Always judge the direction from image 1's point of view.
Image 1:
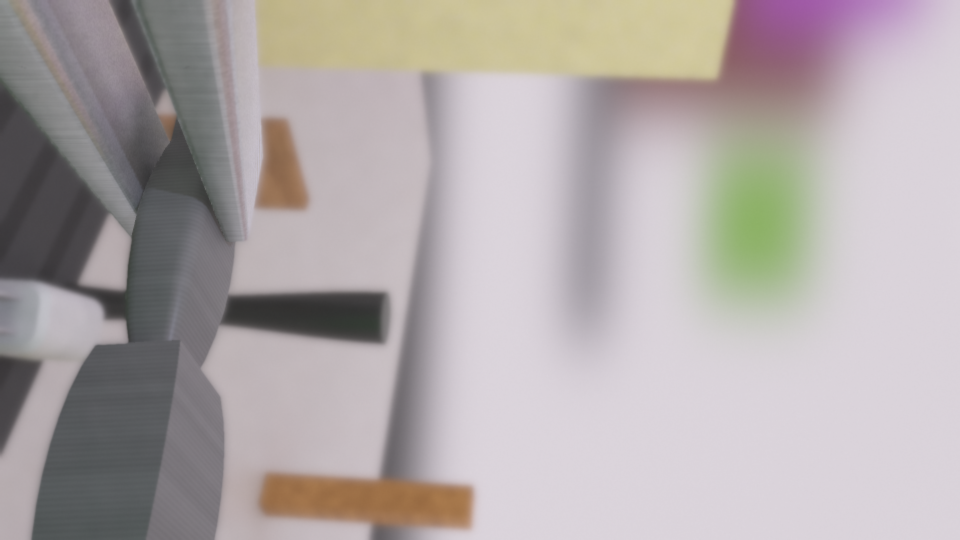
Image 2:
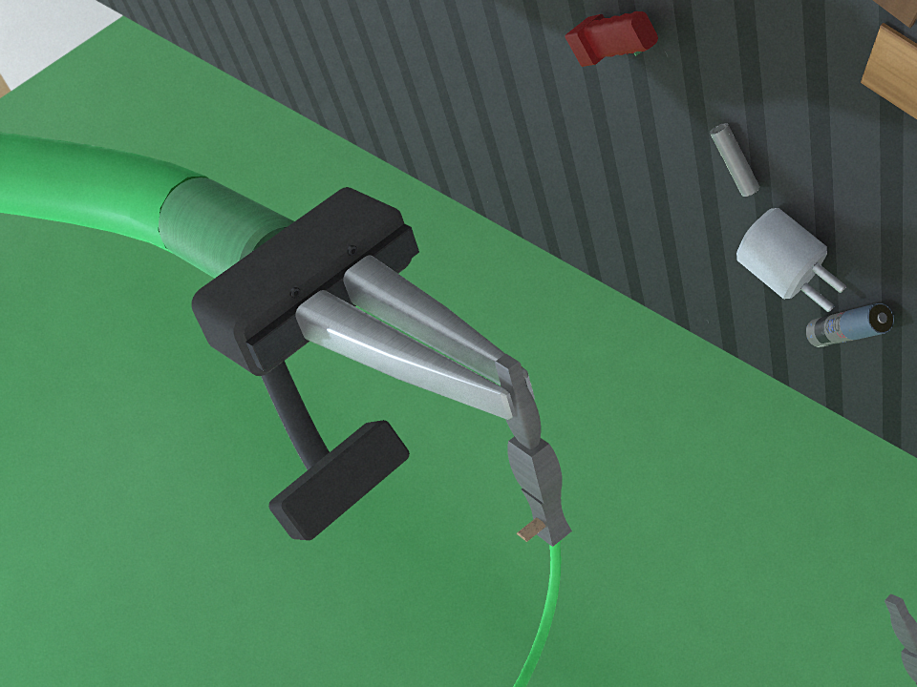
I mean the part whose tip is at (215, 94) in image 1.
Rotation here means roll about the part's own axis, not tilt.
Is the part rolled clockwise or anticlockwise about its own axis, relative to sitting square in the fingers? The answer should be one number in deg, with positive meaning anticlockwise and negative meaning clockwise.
4
